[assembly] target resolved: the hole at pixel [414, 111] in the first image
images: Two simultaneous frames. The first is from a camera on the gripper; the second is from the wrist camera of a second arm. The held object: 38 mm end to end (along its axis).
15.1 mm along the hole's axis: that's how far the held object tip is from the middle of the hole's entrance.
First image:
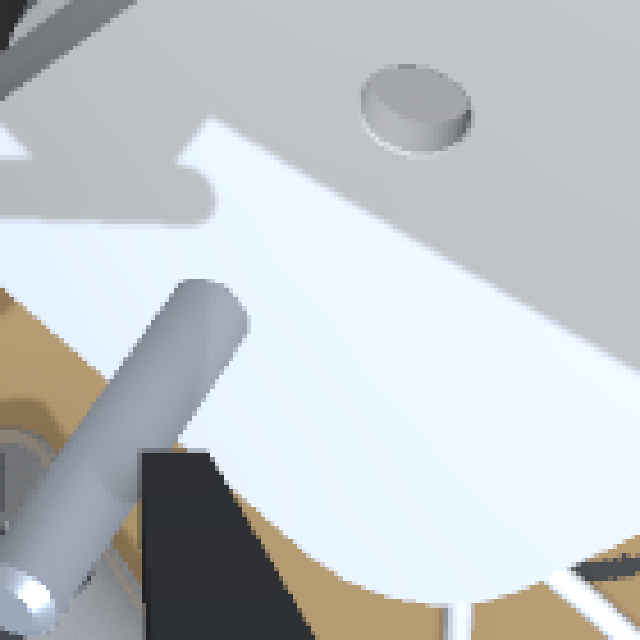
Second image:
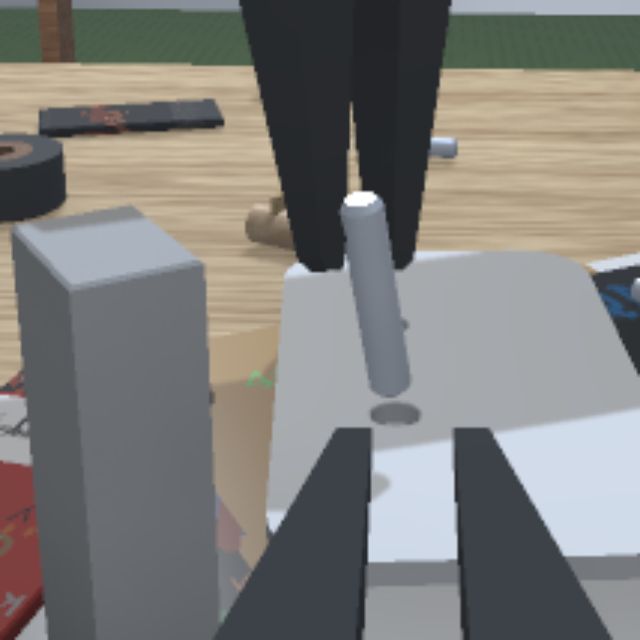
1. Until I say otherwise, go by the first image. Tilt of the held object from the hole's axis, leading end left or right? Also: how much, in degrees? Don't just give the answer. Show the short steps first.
Leading end at [216, 303]
30 mm back along its center line: [56, 538]
If it were straight, that would be at [129, 557]
The difference has a component of 76.0 px left
At about 12.64 px/mm, that's 76.0 / 12.64 = 6.0 mm
Its tail end leans asin(6.0 / 30) = 12° that way, so its leading end points right
=> Right, 12°
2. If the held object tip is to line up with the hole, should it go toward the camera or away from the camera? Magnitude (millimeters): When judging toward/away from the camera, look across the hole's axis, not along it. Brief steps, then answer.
The first image: leading end at [216, 303], hole at [414, 111]
The second image: leading end at [391, 388], hole at [395, 413]
Let g be the gap along the axis, d the offset away from the first image's camera, and s the offset to the right in the first image
s ≈ -11.5 mm
In the first image it looks 20.9 mm out along the axis: 0.64 g + 0.77 d + 0.03 s = 20.9
In the second image it looks 4.4 mm out along the axis: 0.88 g - 0.39 d + 0.27 s = 4.4
Solving: g = 15.2 mm, d = 15.0 mm
=> Toward, 15.0 mm
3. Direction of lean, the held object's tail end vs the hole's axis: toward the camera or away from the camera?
Away
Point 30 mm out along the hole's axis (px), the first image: [349, 343]
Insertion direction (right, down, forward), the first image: [0.27, -0.57, 0.77]
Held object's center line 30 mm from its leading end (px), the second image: [366, 242]
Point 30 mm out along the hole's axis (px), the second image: [396, 269]
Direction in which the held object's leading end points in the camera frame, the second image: [0.13, 0.88, 0.46]
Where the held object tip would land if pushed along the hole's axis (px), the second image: [391, 464]
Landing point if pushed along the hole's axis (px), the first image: [254, 194]
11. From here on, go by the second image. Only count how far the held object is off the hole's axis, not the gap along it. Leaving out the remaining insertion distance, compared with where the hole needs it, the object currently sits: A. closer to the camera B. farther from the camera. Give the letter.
A
